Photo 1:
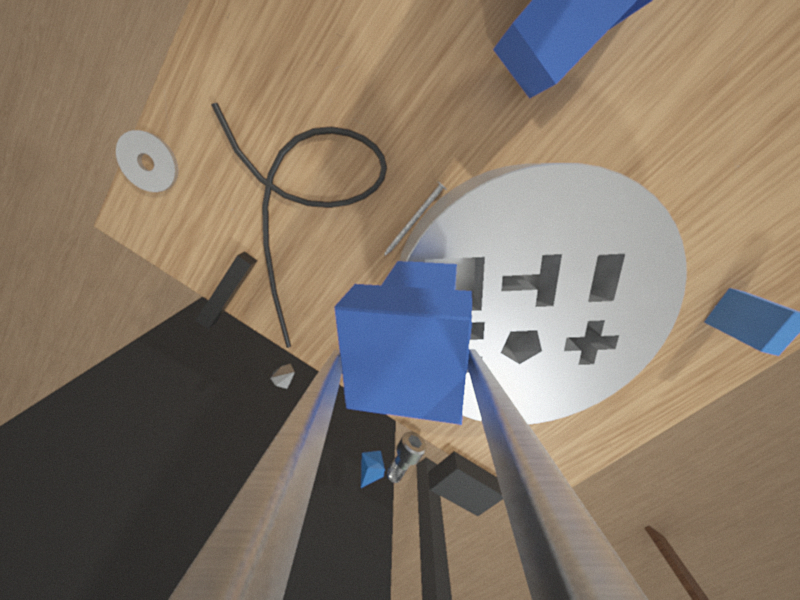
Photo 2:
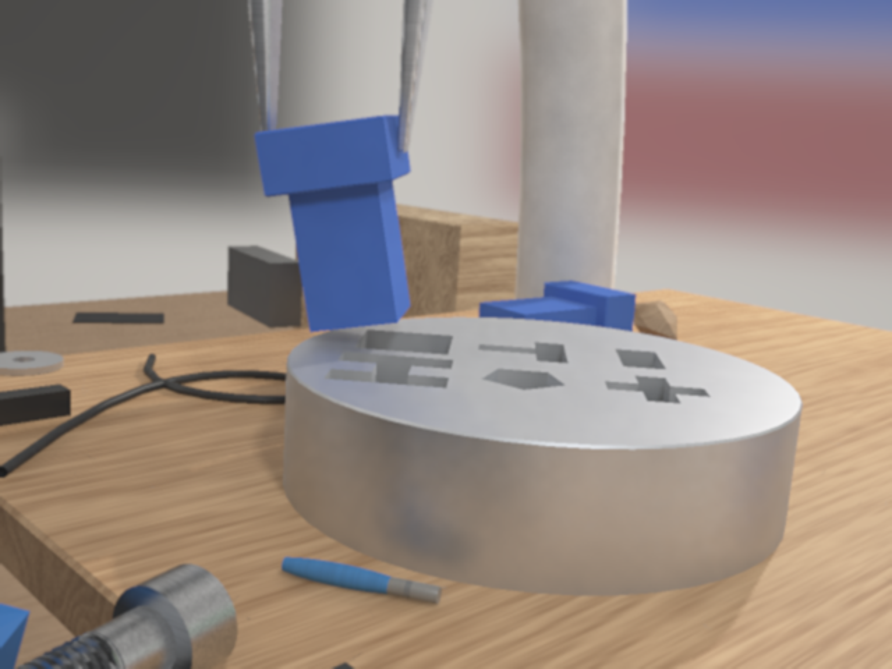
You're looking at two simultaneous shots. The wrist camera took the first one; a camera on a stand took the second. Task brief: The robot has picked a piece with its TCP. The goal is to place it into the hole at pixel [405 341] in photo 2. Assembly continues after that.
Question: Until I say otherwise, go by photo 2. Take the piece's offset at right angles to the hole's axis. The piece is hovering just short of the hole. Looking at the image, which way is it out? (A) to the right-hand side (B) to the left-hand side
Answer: B
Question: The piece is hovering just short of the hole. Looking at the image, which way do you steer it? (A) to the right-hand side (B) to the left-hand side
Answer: A
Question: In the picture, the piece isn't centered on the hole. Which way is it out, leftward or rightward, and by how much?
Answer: Leftward, 21.9 mm
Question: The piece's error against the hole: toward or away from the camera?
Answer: Away
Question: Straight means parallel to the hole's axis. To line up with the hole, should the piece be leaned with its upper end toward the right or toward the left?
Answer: Its upper end should be leaned toward the right.
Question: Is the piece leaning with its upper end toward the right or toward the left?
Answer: Its upper end is leaning toward the left.
